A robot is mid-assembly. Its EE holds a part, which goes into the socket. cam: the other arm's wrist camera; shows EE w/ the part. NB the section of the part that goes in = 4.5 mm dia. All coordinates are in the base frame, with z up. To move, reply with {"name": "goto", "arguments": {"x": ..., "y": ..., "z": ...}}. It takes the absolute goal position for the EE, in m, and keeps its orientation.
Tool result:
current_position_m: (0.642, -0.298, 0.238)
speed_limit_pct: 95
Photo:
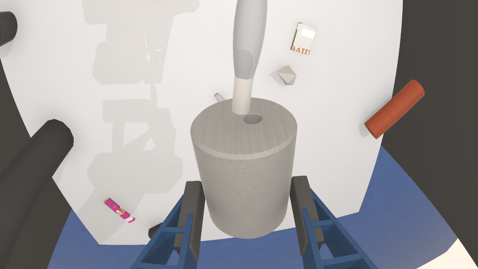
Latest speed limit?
95%
